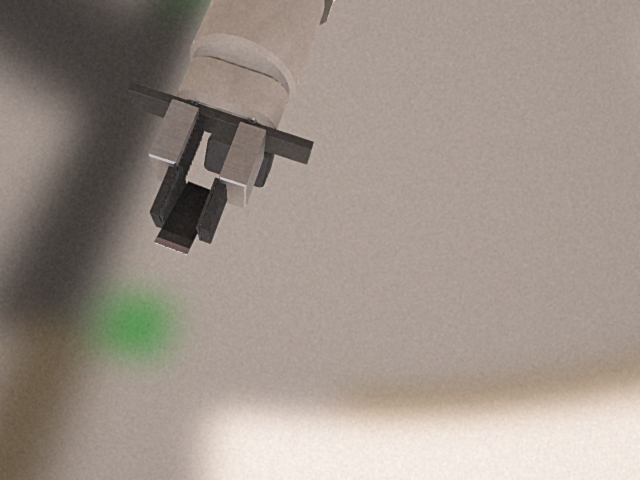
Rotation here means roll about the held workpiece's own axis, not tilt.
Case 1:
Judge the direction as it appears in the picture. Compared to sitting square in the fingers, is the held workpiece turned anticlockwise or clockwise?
clockwise

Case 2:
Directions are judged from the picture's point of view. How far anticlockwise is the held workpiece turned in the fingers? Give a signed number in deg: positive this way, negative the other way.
-5
